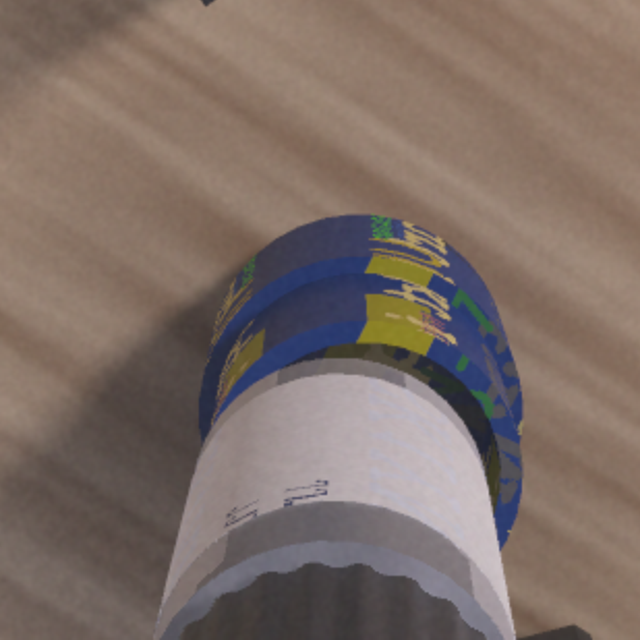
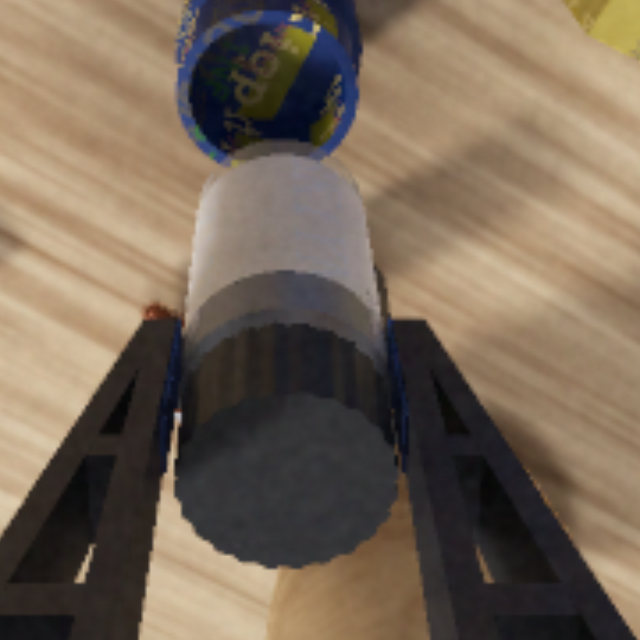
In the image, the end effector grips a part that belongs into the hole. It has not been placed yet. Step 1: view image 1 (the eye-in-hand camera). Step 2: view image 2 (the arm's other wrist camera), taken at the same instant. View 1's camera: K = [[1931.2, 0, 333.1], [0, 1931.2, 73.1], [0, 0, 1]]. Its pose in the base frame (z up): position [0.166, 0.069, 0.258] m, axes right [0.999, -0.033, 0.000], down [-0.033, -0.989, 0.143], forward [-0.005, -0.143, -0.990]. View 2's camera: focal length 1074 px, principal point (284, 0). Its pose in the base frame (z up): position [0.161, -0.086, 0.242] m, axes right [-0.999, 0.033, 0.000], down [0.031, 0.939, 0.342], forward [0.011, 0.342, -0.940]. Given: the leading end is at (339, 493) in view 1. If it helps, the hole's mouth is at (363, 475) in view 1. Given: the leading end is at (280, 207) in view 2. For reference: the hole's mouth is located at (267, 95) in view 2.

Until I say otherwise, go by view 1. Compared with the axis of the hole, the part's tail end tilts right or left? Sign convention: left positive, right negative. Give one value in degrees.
1
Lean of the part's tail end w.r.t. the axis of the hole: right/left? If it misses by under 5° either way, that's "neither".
neither
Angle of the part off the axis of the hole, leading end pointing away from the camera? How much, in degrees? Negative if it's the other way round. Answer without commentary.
0
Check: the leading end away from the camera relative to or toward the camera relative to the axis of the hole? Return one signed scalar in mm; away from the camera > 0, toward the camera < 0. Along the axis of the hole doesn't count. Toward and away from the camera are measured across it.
-7.9
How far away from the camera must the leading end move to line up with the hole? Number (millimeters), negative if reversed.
7.9
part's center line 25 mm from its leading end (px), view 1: (336, 605)
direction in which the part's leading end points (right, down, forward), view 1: [0.01, -0.14, 0.99]
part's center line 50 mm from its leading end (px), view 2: (285, 424)
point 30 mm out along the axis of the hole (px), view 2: (264, 176)
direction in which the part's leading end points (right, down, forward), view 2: [-0.01, -0.34, 0.94]
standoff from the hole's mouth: 26.3 mm
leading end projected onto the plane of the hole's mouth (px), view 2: (281, 133)
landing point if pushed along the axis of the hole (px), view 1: (339, 403)
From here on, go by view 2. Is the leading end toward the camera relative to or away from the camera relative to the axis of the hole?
away
